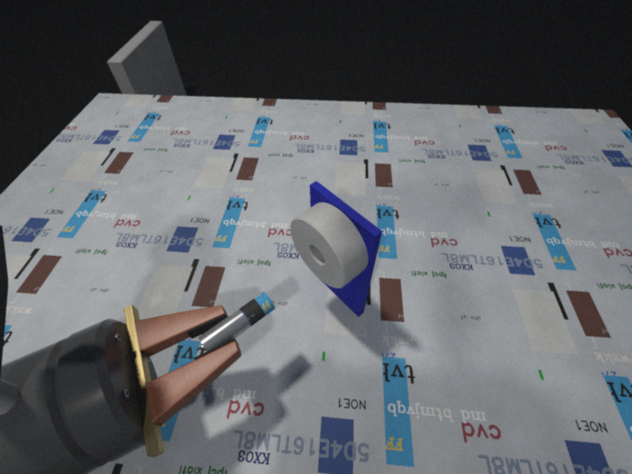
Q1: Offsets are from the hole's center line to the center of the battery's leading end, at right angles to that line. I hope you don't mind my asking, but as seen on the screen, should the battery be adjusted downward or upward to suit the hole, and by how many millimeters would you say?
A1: Upward, 6 mm
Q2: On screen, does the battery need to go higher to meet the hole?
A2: Yes
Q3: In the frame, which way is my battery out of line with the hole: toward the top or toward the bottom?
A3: bottom
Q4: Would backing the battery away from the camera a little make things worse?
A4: Yes
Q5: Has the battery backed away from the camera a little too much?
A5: Yes
